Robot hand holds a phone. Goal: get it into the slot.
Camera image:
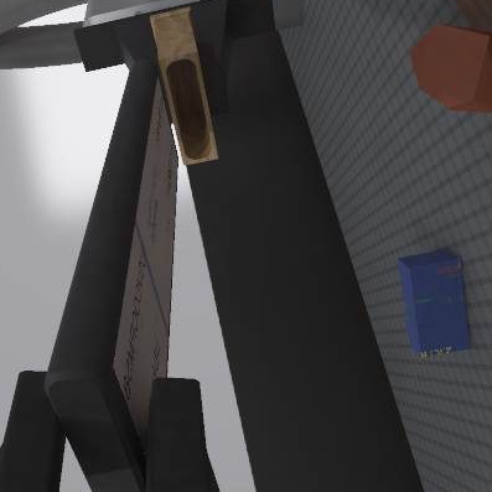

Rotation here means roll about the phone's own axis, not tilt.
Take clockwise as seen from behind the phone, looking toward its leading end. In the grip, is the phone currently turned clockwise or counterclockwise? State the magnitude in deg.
17° counterclockwise
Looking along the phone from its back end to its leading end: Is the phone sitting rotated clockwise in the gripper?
No
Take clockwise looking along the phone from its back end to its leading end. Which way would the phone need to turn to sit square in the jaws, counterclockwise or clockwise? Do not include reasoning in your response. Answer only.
Clockwise
